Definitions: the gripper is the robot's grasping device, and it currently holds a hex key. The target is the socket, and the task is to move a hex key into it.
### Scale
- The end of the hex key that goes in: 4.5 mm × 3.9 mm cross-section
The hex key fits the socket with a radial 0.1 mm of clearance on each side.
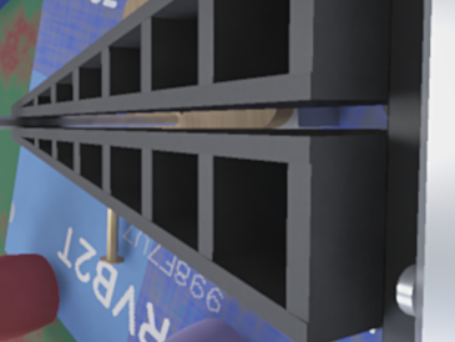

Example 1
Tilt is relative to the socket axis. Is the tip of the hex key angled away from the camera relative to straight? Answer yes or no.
yes

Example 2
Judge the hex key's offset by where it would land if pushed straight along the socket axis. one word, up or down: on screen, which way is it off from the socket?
down

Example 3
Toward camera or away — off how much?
1 mm toward the camera.
